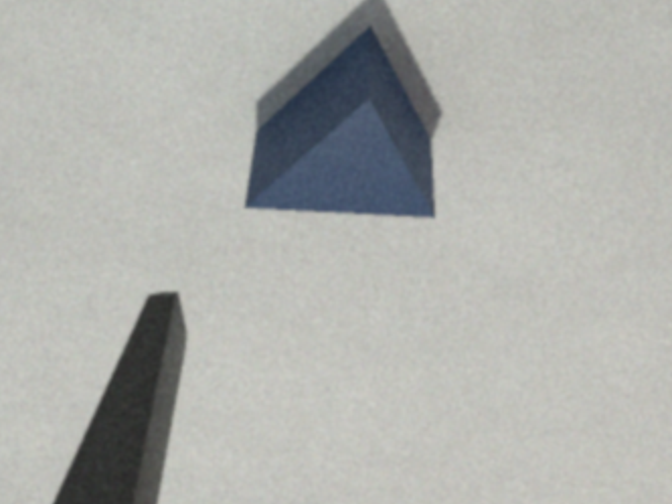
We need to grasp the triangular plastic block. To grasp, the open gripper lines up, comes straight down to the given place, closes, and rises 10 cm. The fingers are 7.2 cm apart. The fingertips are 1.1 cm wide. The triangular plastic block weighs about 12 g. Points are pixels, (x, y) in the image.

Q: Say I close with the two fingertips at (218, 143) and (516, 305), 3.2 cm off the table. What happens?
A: The fingers miss it, and close on air.
